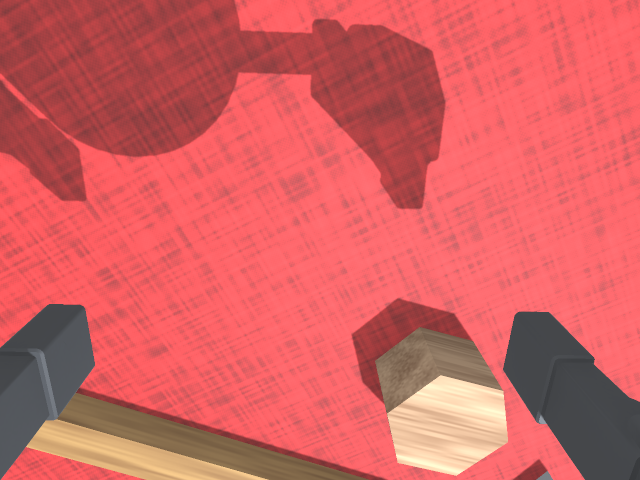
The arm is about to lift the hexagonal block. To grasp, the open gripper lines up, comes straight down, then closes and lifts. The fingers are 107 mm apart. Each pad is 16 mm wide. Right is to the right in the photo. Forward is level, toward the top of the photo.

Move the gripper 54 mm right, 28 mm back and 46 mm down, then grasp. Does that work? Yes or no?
No

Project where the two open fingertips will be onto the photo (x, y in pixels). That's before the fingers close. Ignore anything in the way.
(305, 328) and (585, 332)

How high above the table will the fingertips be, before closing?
13 mm

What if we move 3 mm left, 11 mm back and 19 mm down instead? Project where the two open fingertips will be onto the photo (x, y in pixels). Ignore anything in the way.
(115, 331) and (465, 336)

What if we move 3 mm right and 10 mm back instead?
(110, 368) and (514, 372)
